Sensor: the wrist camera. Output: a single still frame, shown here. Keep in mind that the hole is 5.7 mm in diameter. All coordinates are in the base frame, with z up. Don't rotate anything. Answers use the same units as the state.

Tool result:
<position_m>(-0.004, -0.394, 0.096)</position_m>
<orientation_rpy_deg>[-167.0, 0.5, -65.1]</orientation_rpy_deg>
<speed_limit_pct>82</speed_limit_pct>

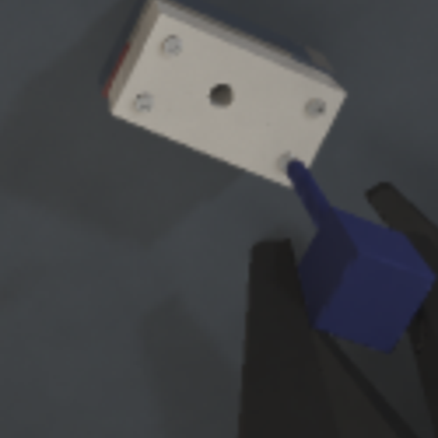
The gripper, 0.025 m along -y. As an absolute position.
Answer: (-0.004, -0.419, 0.096)

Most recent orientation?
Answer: [-167.0, 0.5, -65.1]
